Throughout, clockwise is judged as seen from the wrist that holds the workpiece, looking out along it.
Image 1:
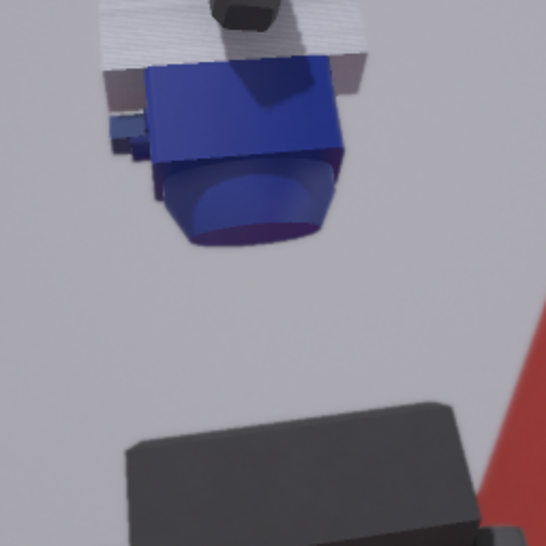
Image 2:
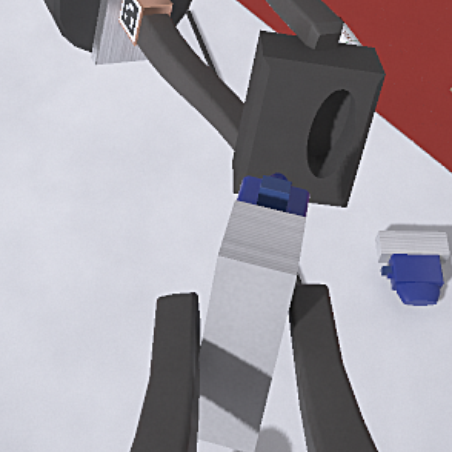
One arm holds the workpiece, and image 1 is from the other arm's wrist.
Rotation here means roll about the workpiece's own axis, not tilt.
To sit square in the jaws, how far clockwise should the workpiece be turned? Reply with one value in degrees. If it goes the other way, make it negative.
-13
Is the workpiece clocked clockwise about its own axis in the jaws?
yes
